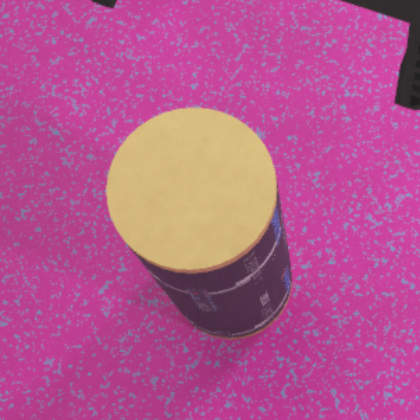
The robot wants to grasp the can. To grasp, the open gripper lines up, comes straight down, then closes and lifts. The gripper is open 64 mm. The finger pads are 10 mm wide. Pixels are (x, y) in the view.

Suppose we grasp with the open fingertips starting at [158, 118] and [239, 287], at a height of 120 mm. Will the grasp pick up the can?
Yes.
